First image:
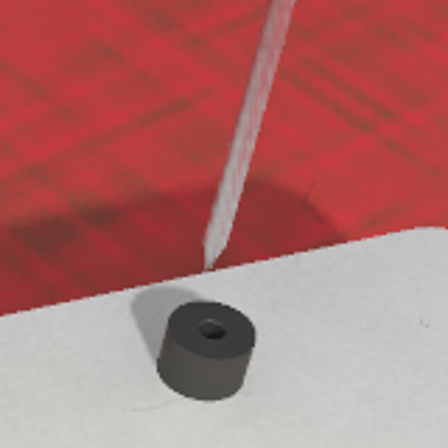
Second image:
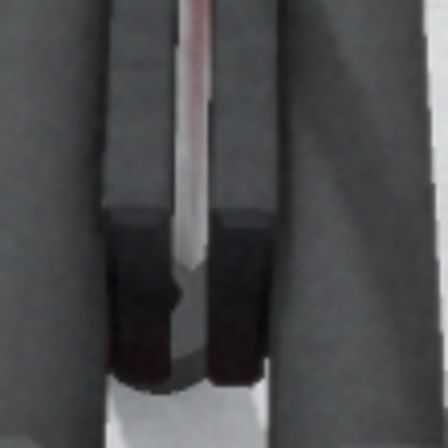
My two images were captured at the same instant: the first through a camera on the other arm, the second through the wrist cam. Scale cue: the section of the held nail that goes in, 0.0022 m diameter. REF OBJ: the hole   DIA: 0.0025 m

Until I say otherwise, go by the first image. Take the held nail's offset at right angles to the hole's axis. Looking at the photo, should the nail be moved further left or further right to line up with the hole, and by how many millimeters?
Further right, 2.0 mm
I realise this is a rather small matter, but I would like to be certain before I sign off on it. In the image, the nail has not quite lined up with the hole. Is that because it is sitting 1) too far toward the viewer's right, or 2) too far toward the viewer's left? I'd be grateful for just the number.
2
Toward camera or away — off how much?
0.8 mm away from the camera.
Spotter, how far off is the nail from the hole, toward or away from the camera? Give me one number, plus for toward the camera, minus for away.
-0.8 mm
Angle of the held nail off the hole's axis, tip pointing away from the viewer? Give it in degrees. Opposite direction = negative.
0
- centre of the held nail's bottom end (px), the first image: [207, 268]
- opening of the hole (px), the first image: [212, 329]
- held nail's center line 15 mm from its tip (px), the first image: [243, 137]
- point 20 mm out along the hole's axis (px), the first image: [261, 159]
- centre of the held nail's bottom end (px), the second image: [189, 270]
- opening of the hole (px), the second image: [159, 294]
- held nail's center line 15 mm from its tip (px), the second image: [191, 153]
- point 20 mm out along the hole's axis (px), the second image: [158, 144]
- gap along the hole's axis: 0.63 cm
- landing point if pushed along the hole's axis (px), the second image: [188, 312]
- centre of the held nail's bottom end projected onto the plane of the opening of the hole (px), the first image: [193, 319]
